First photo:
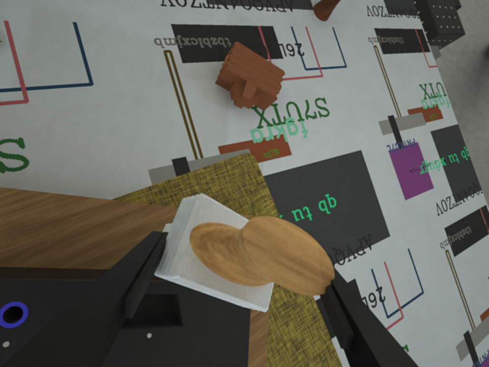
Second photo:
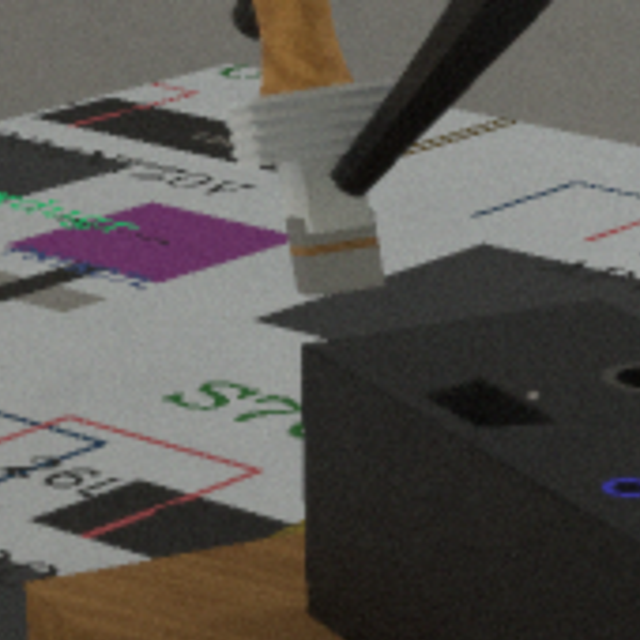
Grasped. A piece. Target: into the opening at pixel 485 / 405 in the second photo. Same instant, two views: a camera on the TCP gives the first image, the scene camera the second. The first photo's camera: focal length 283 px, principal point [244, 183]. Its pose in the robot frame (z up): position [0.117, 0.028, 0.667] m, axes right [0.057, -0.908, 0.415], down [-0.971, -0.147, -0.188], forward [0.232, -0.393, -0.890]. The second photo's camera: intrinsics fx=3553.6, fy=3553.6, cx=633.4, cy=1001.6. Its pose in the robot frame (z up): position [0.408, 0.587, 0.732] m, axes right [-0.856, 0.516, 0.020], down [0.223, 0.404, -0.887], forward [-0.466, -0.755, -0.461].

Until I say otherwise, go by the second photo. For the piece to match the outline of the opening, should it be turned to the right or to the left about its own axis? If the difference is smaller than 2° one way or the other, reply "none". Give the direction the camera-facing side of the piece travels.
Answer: right
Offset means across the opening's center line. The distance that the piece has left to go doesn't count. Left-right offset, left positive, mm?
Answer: 27.5 mm
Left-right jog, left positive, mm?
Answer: -27.5 mm
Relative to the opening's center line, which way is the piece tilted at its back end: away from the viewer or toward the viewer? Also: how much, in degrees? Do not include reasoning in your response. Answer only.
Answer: 14° away
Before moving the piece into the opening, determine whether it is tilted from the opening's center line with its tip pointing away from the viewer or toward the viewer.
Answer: toward
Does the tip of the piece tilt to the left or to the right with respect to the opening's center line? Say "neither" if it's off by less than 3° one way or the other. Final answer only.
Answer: right
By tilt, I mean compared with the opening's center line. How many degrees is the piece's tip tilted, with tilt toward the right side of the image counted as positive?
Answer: 9°
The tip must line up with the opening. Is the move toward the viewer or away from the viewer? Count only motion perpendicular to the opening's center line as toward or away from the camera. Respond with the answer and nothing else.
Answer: away
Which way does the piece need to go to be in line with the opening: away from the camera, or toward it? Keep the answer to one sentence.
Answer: It needs to go away from the camera.
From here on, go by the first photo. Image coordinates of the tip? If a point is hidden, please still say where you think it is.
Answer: [183, 253]
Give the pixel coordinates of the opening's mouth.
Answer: [152, 310]
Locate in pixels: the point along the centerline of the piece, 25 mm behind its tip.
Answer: [217, 254]
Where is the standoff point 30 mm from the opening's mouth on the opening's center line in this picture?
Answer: [162, 327]
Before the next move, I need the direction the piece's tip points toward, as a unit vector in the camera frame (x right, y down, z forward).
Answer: [-0.65, 0.17, 0.74]
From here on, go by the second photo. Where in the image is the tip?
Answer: [339, 289]
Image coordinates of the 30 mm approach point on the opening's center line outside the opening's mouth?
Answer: [485, 252]
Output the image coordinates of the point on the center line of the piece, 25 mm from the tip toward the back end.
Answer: [317, 154]
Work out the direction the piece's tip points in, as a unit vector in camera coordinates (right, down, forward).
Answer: [0.15, 0.96, 0.25]
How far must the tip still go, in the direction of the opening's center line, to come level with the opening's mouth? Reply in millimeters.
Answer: 24.7 mm
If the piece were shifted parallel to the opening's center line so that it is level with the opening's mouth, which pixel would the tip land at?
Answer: [341, 416]
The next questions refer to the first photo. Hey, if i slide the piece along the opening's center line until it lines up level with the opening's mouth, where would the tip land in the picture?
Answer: [173, 252]
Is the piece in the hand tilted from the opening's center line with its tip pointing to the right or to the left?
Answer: left
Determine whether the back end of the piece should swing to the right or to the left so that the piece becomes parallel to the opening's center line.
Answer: left
